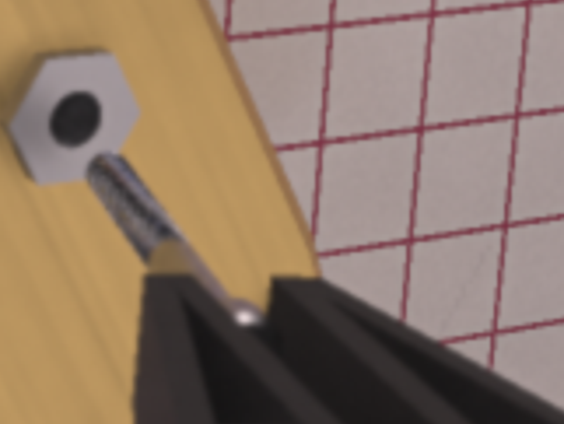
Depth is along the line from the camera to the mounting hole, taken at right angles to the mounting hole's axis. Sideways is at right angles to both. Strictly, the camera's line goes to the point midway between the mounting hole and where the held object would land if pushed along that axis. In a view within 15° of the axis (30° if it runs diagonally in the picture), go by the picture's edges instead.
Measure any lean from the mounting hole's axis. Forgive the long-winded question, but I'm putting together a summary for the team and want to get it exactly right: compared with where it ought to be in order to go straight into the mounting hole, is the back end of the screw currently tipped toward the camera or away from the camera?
Toward
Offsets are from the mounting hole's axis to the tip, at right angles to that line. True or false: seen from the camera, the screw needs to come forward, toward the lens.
True
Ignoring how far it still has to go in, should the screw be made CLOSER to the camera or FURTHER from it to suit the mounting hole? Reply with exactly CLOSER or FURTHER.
CLOSER
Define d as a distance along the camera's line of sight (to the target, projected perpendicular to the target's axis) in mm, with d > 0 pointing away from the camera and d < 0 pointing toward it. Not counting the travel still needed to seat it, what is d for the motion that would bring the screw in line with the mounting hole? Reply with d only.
-1.4
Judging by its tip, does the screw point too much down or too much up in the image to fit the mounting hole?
up
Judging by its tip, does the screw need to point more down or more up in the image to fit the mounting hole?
down
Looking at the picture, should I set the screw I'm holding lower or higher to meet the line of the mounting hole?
higher
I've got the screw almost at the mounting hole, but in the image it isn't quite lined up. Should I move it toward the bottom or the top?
top
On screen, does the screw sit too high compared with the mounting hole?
No
